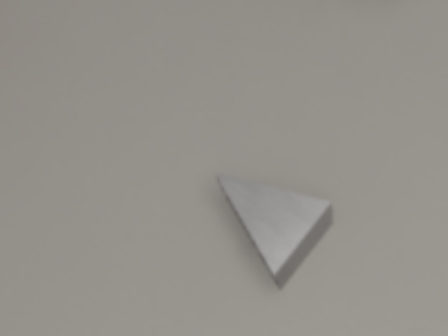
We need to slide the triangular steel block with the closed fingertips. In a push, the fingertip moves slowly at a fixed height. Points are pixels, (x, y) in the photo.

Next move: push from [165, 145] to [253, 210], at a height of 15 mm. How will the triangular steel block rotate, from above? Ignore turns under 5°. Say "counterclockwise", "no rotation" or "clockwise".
no rotation
